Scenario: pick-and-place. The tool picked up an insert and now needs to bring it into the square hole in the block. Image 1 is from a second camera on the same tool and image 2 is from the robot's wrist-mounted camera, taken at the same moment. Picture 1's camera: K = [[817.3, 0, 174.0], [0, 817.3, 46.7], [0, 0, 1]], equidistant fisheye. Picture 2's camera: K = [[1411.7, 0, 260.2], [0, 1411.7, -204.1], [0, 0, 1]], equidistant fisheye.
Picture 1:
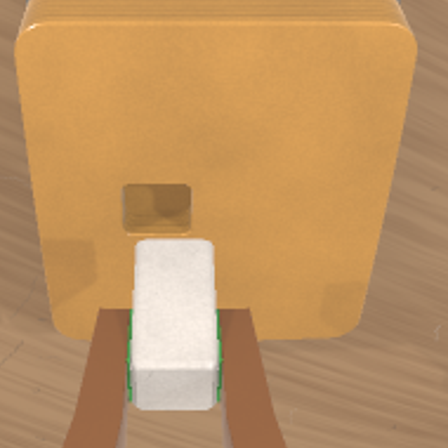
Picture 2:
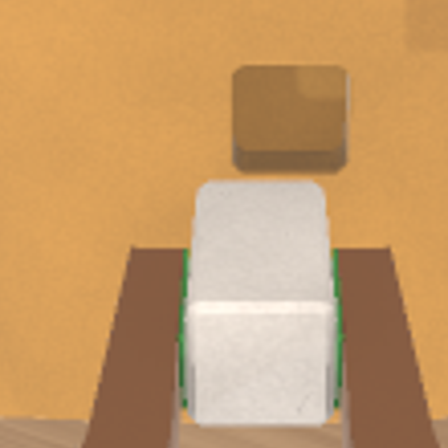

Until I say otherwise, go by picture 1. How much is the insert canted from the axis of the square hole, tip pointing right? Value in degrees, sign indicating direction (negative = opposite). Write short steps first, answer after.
Tip at (174, 262)
30 mm back along its center line: (174, 379)
If it were straight, that would be at (174, 379)
The difference has a component of 0.0 px right
At about 5.46 px/mm, that's 0.0 / 5.46 = 0.0 mm
Its tail end leans asin(0.0 / 30) = 0° that way
So: 0
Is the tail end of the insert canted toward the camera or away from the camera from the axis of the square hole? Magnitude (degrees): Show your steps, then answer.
If it were straight, the insert would be seen about 47° from end-on
It's seen about 47° from end-on
Its tail end leans 47 - 47 = 0°
So: 0 deg
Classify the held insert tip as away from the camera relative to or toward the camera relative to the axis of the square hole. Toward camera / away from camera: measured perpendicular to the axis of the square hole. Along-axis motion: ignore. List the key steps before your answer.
Picture 1: tip at (174, 262), square hole at (156, 210)
Picture 2: tip at (260, 234), square hole at (290, 120)
Let g be the gap along the axis, d the offset away from picture 1's camera, and s the offset to the right in picture 1
s ≈ 4.0 mm
In picture 1 it looks 10.9 mm out along the axis: 0.69 g + 0.73 d - 0.01 s = 10.9
In picture 2 it looks 14.2 mm out along the axis: 0.37 g - 0.93 d - 0.07 s = 14.2
Solving: g = 22.8 mm, d = -6.5 mm
So: toward
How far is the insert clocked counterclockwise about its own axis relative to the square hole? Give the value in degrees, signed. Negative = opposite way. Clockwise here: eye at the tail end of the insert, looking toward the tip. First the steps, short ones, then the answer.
Across its tip, its midline runs from (141, 262) to (207, 262)
Matched to the square hole, that would run from (141, 262) to (207, 262)
So it's rolled about 0°
So: 0
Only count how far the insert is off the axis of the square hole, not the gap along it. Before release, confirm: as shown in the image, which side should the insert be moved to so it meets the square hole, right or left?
Left
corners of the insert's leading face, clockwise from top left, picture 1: (140, 239), (208, 239), (206, 283), (142, 283)
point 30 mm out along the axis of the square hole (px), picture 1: (154, 308)
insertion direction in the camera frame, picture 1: [0.00, -0.53, 0.85]
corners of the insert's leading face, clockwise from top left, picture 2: (204, 184), (316, 184), (314, 281), (206, 281)
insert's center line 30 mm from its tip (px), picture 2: (260, 358)
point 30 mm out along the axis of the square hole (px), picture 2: (295, 213)
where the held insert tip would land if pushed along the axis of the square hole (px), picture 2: (260, 162)
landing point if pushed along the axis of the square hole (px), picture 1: (174, 190)
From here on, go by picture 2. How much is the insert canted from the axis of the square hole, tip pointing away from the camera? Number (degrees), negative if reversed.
0
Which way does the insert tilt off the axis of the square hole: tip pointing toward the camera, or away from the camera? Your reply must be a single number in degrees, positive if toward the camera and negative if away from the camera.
0
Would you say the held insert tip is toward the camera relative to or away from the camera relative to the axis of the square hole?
away
